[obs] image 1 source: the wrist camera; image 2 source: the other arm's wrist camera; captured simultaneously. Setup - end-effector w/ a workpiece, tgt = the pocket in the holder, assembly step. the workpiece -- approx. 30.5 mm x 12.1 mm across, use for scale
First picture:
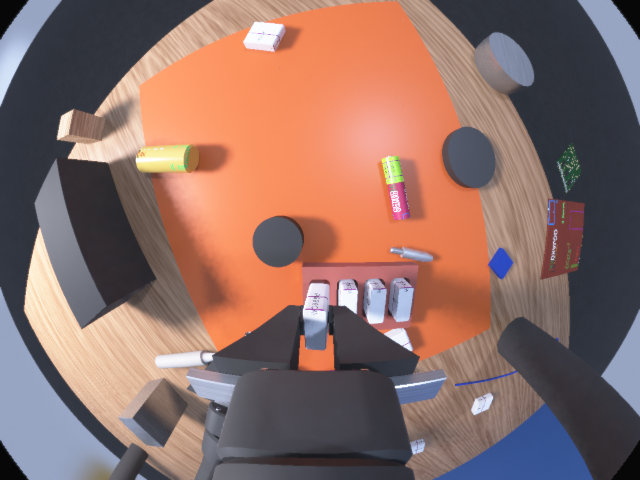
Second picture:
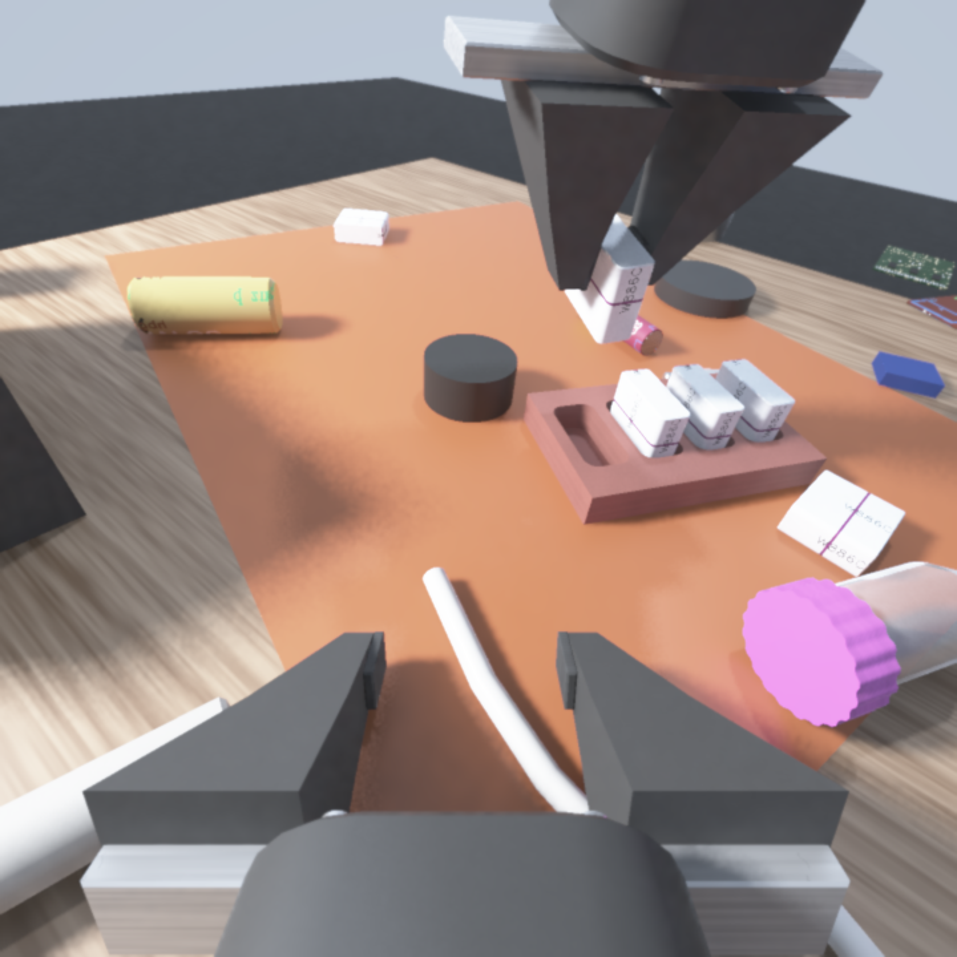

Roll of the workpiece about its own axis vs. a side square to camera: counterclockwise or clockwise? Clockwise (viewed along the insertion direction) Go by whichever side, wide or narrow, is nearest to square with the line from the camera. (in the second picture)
Counterclockwise
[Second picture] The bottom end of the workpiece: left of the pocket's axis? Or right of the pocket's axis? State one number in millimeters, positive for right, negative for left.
-8
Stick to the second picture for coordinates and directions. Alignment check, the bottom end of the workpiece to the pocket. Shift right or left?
Right
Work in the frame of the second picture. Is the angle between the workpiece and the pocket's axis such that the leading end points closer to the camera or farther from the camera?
Farther
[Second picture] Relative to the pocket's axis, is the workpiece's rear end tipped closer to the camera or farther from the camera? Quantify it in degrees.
Closer, 11°
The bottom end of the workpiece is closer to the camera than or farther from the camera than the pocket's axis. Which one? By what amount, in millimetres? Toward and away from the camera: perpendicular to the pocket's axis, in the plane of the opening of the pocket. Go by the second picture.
Farther, 13 mm
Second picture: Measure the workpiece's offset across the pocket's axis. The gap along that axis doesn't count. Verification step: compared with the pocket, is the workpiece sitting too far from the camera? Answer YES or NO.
YES
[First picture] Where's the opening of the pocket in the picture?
(319, 299)
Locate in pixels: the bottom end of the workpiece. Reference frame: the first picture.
(319, 303)
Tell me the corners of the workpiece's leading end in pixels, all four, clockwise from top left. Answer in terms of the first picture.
(310, 283), (329, 284), (328, 322), (311, 321)
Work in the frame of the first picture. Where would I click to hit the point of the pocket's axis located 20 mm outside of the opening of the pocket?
(319, 310)
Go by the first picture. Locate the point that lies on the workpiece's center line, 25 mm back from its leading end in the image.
(315, 329)
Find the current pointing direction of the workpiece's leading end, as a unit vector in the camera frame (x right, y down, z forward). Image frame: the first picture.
[0.10, -0.33, 0.94]
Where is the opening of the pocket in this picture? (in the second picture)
(589, 433)
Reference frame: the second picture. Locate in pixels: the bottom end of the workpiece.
(596, 313)
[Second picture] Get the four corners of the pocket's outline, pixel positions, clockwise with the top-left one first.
(549, 407), (590, 402), (633, 461), (588, 468)
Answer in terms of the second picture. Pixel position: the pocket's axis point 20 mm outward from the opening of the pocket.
(602, 387)
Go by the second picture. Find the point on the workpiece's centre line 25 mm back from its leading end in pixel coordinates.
(614, 243)
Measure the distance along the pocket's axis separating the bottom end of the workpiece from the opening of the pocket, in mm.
40 mm
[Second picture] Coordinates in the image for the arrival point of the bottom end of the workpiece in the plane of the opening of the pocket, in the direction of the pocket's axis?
(573, 409)
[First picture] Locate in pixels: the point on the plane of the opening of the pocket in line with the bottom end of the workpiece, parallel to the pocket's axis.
(319, 282)
